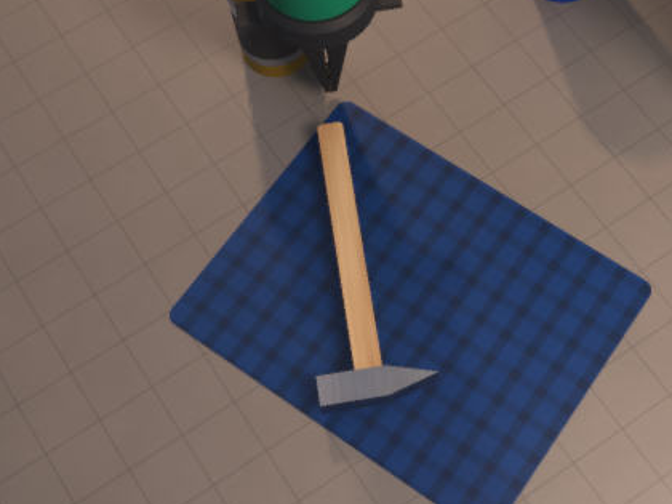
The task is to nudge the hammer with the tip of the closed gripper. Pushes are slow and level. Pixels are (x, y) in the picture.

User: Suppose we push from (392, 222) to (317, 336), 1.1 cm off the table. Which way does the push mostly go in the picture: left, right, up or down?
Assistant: down

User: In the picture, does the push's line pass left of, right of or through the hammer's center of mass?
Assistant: Left of it

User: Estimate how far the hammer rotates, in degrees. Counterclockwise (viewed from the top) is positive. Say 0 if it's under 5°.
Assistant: 50
